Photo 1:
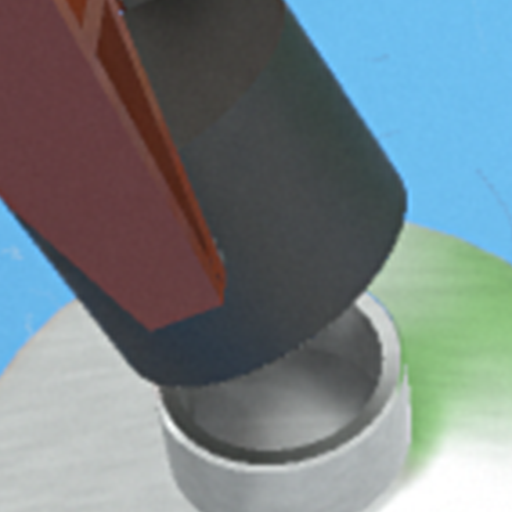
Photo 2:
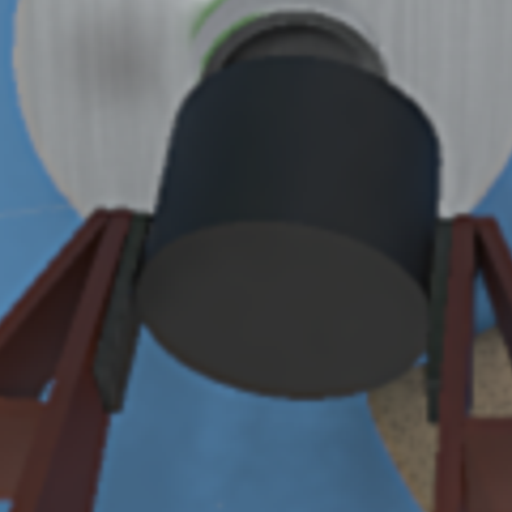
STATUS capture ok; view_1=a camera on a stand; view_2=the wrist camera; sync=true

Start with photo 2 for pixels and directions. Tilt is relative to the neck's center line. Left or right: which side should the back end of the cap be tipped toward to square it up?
Right
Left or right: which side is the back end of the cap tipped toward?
Left
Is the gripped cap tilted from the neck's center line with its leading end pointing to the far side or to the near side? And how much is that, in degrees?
22° to the near side
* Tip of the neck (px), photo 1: (279, 364)
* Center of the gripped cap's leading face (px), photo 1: (266, 267)
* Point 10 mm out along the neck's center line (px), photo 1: (268, 288)
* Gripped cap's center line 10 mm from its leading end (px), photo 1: (201, 177)
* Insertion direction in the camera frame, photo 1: [-0.02, 0.74, 0.67]
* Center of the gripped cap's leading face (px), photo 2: (306, 150)
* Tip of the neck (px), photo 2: (293, 104)
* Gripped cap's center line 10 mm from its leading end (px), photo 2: (295, 232)
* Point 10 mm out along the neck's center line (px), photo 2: (303, 140)
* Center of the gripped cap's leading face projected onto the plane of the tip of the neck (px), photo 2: (293, 103)
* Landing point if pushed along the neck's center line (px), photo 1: (280, 364)
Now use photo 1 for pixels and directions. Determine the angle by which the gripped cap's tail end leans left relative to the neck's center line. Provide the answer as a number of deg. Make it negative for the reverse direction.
+23
